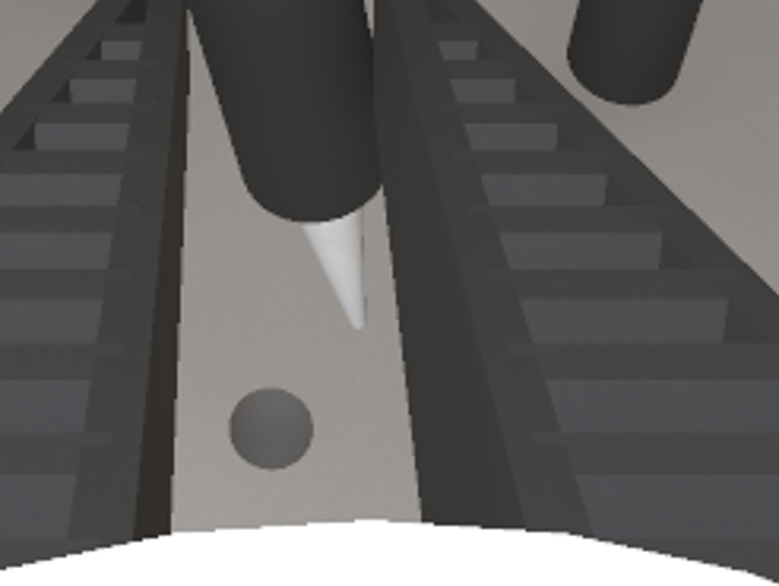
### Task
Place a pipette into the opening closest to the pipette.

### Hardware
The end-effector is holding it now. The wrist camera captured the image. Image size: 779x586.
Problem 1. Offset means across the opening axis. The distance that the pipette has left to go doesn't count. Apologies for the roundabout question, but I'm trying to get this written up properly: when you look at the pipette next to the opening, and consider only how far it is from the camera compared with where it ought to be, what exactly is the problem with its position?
It's too far from the camera
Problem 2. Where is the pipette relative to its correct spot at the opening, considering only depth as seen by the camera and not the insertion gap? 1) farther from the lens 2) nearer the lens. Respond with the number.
1
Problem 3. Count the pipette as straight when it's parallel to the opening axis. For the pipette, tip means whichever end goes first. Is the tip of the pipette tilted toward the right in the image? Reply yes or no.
yes
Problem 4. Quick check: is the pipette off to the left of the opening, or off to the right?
It's off to the right.
